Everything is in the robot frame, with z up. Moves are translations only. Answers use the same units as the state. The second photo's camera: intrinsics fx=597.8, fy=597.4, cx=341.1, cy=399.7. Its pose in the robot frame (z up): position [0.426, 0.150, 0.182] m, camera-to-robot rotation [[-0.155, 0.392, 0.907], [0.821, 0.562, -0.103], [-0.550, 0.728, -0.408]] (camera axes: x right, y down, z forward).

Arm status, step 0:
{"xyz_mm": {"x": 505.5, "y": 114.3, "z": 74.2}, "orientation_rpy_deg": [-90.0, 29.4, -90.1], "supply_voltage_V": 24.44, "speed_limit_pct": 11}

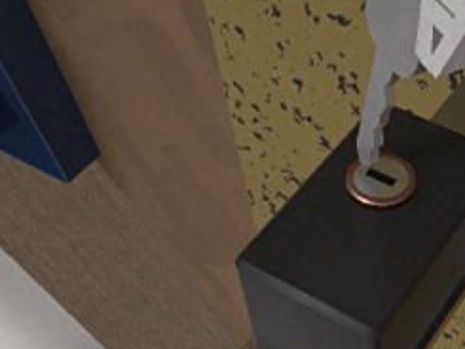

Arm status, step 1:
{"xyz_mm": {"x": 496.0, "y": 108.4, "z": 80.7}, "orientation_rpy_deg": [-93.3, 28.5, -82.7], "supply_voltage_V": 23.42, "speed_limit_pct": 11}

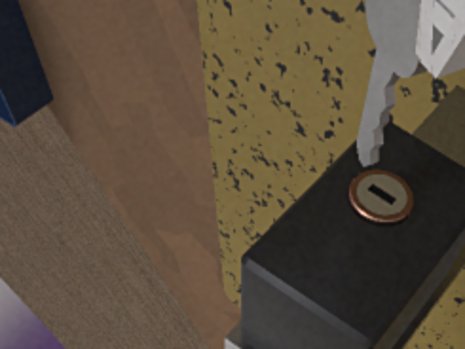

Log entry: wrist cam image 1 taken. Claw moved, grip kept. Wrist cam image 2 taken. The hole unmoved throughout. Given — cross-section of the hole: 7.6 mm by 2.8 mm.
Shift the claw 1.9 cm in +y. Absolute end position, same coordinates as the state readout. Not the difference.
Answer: {"x": 496.0, "y": 127.4, "z": 80.7}
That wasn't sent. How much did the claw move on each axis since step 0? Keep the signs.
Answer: {"x": -9.5, "y": -5.9, "z": 6.5}
